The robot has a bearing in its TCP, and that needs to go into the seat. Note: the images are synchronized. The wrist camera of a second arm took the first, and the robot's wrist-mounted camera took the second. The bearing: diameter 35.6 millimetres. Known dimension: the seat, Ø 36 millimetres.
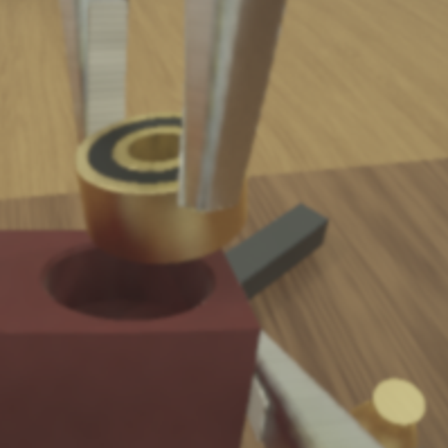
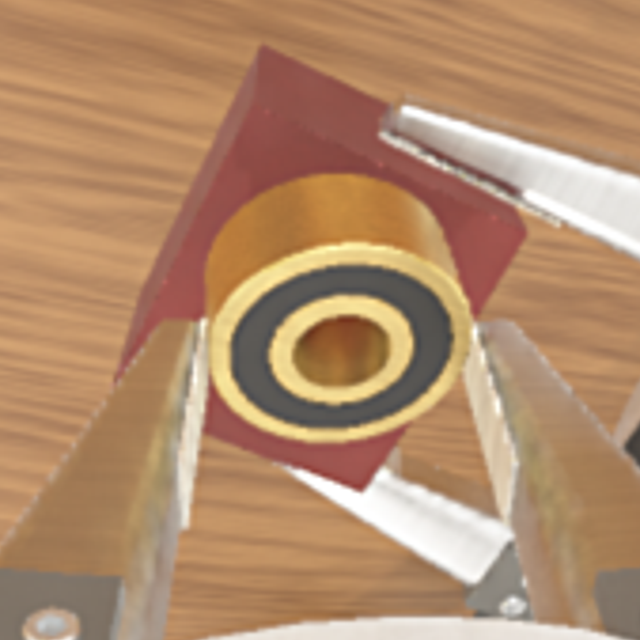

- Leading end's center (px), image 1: (166, 213)
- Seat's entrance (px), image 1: (128, 275)
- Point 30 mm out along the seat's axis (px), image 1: (132, 140)
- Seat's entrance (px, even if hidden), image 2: (331, 298)
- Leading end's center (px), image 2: (328, 277)
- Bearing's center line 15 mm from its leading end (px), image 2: (341, 346)
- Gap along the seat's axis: 12.2 mm
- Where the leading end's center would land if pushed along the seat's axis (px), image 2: (326, 242)
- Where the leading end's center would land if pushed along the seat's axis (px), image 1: (163, 264)
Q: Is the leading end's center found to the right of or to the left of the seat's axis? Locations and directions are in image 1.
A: Right
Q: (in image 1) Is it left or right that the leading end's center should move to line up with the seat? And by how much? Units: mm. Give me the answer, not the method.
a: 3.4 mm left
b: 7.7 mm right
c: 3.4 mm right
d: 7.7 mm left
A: d
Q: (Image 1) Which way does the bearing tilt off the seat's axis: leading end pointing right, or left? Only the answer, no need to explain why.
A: Right
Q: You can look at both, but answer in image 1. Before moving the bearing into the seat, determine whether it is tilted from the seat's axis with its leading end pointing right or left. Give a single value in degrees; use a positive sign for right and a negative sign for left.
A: 8
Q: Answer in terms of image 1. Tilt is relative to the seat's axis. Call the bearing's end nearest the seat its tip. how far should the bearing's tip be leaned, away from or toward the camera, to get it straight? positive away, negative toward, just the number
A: -11°
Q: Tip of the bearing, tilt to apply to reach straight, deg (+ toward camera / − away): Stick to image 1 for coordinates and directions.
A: 11°
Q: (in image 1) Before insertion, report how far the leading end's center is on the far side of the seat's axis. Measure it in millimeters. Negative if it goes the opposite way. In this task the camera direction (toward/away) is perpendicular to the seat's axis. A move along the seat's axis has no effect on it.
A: 6.2
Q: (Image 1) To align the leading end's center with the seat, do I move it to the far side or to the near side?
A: Near side
